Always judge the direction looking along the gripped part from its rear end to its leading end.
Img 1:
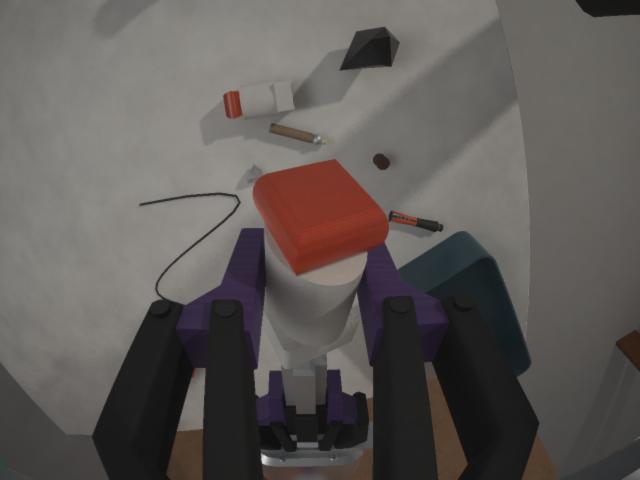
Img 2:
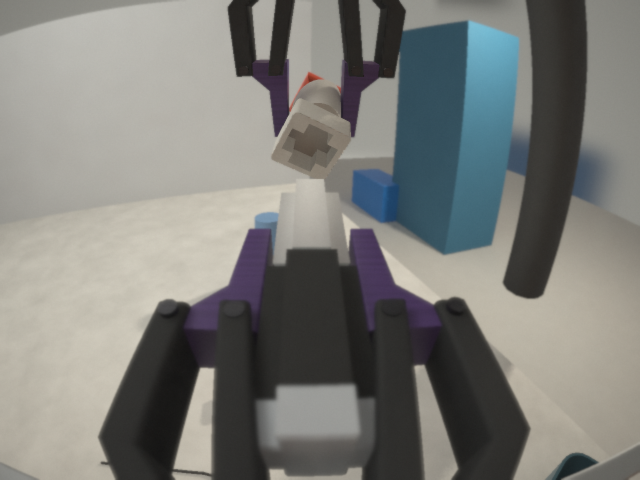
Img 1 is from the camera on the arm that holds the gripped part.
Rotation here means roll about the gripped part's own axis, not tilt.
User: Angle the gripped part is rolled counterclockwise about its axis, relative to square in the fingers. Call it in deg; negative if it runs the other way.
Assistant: 25.8

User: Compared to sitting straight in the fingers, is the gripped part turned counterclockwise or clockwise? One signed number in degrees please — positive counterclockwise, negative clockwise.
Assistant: 25.8

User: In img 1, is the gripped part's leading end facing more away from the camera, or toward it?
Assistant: away
